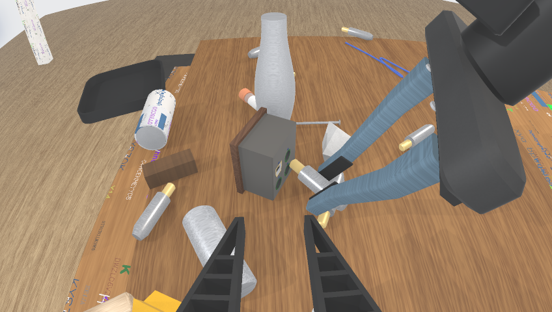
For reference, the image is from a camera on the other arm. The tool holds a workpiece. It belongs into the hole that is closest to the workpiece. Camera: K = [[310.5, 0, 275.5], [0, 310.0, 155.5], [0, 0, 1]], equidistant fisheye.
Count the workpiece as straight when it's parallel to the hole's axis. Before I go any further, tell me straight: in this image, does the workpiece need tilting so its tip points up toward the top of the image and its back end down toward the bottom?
No
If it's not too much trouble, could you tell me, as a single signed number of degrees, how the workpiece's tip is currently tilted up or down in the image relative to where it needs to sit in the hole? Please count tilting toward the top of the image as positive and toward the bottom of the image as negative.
+18.3°
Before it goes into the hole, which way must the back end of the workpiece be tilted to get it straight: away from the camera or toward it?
The back end must be tilted 17.1° away from the camera.
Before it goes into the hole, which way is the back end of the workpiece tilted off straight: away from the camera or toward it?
The back end is tilted 17.1° toward the camera.
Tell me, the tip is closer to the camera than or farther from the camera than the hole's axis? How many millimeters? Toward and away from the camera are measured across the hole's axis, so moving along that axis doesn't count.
Hard to tell from this view: somewhere between 3.0 mm closer and 9.0 mm farther. I'd look again from closer, or from another side.
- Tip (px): (292, 162)
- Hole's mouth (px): (287, 155)
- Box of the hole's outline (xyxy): [285, 150, 289, 160]
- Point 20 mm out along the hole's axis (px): (311, 163)
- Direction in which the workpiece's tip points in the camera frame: [-0.64, -0.54, 0.55]
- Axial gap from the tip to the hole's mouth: 4.3 mm
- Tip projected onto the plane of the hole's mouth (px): (287, 160)
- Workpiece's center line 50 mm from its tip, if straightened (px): (352, 182)
